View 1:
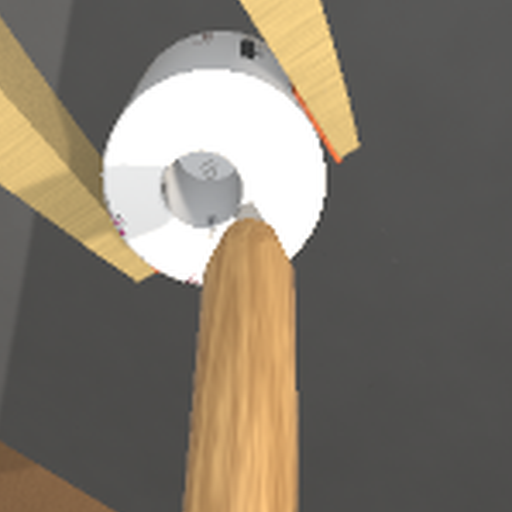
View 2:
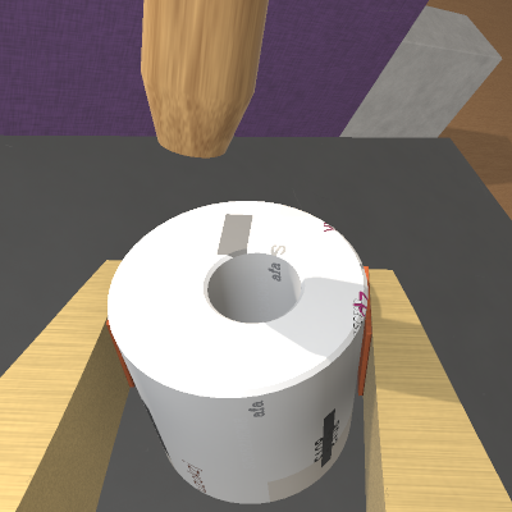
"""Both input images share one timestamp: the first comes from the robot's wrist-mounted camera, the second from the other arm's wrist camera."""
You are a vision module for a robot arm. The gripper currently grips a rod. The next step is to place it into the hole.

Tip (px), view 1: [250, 239]
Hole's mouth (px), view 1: [201, 191]
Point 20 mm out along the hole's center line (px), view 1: [194, 235]
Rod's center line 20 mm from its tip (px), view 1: [246, 338]
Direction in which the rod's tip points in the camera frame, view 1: [0.04, -0.73, 0.68]
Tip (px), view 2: [192, 144]
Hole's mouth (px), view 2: [254, 283]
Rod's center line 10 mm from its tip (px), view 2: [200, 62]
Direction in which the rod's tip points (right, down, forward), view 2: [-0.22, 0.80, 0.56]
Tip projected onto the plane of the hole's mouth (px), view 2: [213, 257]
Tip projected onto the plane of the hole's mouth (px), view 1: [251, 194]
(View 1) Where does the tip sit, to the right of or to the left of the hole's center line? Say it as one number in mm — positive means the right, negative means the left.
8.6
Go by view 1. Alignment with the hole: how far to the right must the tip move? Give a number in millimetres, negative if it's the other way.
-8.6
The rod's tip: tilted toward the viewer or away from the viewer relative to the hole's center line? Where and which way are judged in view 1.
Toward
